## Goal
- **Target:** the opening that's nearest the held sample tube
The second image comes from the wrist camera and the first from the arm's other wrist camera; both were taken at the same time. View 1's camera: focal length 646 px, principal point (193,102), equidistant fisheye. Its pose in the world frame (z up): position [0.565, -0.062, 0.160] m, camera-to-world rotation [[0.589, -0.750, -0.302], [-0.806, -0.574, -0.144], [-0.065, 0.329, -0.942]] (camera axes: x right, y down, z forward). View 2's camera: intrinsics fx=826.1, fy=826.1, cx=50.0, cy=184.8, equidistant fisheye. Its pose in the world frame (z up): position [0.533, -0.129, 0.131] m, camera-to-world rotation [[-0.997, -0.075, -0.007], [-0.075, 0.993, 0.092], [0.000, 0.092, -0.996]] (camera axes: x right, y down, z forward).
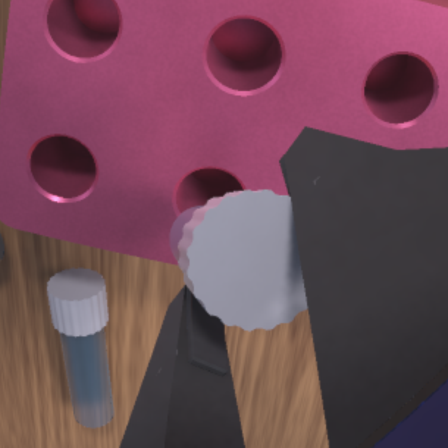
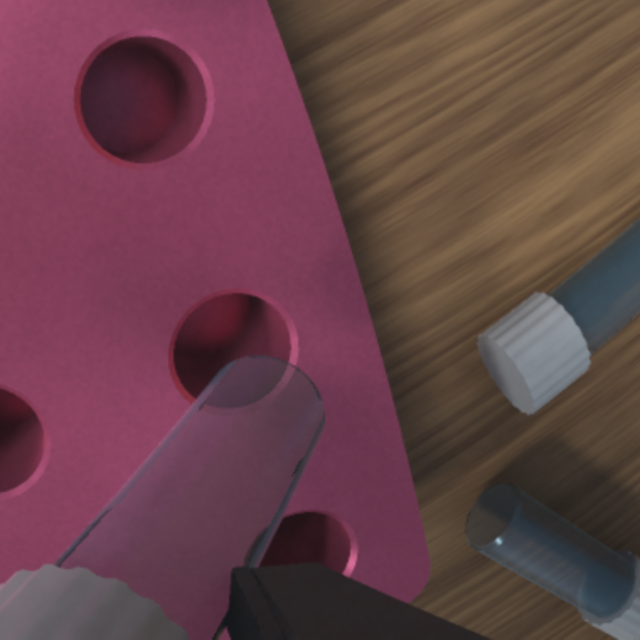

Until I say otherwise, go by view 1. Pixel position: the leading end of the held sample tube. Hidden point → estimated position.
(202,238)
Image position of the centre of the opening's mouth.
(210,201)
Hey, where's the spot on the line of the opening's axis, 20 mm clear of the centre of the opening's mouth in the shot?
(206,246)
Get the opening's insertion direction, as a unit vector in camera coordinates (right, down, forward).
[0.07, -0.33, 0.94]
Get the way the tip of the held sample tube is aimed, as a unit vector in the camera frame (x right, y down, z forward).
[-0.11, 0.16, 0.98]
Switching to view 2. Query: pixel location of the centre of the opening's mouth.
(234,353)
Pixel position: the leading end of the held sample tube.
(266,409)
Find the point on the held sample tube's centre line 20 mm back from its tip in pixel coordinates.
(207,501)
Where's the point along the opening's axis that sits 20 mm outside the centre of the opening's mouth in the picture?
(273,406)
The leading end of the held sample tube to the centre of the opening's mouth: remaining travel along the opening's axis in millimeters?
18.0 mm
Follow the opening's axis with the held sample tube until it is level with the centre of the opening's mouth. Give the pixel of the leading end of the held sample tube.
(232,361)
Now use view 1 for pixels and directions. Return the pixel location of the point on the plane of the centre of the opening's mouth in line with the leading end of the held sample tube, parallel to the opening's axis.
(206,198)
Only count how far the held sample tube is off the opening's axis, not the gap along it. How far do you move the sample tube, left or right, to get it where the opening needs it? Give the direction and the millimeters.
0.9 mm right
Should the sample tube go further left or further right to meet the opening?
right
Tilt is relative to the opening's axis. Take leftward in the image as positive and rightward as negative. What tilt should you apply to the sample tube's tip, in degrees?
-7°
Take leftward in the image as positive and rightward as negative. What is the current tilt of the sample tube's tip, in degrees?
7°
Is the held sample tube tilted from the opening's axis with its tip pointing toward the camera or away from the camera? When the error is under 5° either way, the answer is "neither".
Away
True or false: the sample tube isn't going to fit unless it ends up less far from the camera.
False
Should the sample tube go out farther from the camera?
Yes
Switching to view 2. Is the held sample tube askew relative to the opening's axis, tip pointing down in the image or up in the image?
Up
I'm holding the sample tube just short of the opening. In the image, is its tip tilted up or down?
Up
